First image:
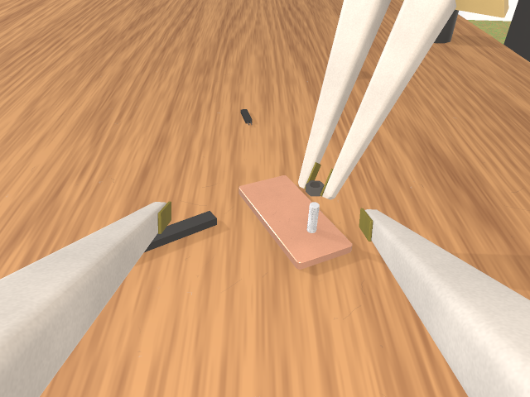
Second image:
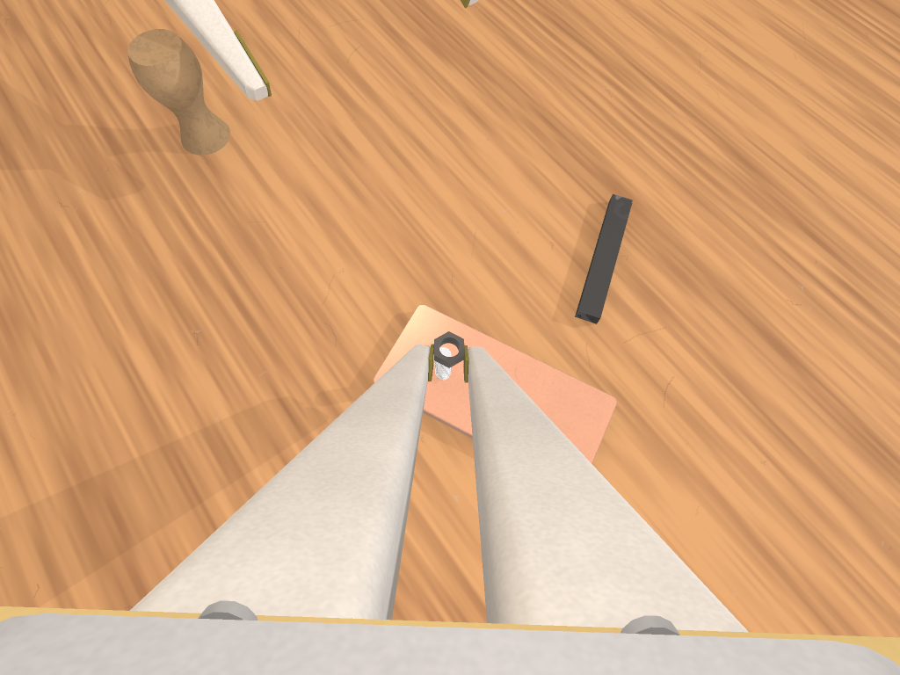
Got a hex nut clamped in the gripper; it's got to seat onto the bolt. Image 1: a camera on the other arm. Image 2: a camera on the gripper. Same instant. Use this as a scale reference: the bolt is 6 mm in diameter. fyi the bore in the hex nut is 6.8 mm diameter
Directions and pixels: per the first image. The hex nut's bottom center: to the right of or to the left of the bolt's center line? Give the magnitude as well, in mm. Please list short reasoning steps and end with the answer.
Bottom at (314, 192), bolt at (314, 204)
Gap along the axis ≈ 7.2 mm
Pushed straight on, it lands at (313, 202)
Its miss has a component of 1.3 px left
Scale that way ≈ 1.69 px/mm
Offset = 1.3 / 1.69 = 0.8 mm
=> 0.8 mm left

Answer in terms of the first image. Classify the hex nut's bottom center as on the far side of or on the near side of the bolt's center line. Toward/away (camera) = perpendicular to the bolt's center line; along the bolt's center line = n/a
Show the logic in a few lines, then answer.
The first image: bottom at (314, 192), bolt at (314, 204)
The second image: bottom at (448, 352), bolt at (442, 354)
Let g be the gap along the axis, d the offset away from the first image's camera, and s the offset to the right in the first image
s ≈ -0.8 mm
In the first image it looks 7.4 mm out along the axis: 0.81 g + 0.58 d = 7.4
In the second image it looks 0.7 mm out along the axis: 0.35 g - 0.84 d - 0.42 s = 0.7
Solving: g = 7.3 mm, d = 2.6 mm
=> far side
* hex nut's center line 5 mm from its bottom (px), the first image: (315, 184)
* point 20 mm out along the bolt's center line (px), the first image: (317, 176)
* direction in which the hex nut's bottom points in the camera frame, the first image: [0.01, 0.83, 0.55]
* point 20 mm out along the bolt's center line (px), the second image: (443, 332)
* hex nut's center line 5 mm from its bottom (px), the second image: (449, 347)
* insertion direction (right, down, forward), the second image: [-0.01, 0.38, 0.92]
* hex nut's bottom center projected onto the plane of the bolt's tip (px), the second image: (448, 360)

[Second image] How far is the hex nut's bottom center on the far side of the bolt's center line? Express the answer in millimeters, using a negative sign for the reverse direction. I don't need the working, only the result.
-1.9
